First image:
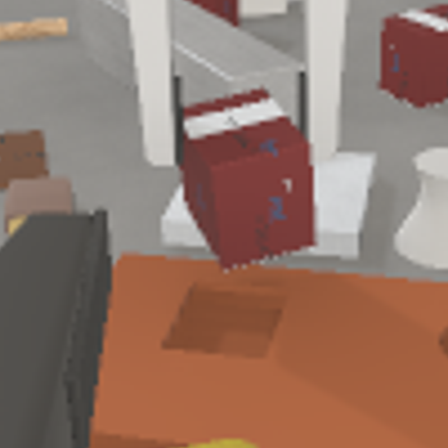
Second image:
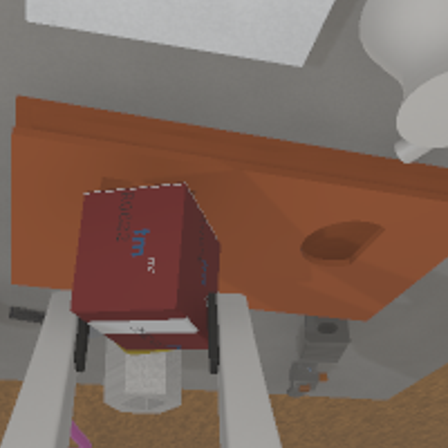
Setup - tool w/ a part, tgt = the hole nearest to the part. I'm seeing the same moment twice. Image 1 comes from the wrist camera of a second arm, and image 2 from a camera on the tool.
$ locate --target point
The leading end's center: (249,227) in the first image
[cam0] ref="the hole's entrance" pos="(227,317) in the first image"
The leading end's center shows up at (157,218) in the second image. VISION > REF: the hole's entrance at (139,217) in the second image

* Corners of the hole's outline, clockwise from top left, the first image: (194,280), (290,289), (265,359), (159,347)
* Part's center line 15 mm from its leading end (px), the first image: (243,167)
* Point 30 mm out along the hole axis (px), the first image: (224,185)
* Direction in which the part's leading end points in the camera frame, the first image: [0.10, 0.81, 0.58]
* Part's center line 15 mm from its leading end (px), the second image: (151,285)
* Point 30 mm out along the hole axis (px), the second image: (136,331)
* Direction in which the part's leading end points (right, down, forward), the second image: [0.07, -0.96, 0.28]
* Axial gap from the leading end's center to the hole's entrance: 11.8 mm
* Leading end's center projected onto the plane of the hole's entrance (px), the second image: (157,172)
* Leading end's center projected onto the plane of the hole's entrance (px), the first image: (249,275)

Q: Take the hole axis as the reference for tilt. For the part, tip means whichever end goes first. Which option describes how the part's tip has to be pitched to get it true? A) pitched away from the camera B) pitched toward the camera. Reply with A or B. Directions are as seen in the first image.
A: B

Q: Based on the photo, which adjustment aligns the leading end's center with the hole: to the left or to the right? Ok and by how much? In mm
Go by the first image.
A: 4.9 mm left

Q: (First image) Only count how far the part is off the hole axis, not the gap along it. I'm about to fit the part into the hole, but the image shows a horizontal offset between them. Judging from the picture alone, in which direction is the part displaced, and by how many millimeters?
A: Right, 4.9 mm.

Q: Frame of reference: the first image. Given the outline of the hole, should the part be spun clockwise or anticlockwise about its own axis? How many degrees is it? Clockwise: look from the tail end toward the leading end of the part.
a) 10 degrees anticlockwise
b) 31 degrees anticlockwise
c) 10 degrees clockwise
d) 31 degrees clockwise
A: d

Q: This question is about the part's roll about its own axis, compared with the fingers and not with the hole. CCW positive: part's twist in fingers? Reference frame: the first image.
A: +19°

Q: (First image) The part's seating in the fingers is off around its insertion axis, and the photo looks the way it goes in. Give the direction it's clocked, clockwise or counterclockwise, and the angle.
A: counterclockwise, 19°

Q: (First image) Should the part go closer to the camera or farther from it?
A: Closer

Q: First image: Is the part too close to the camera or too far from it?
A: Too far
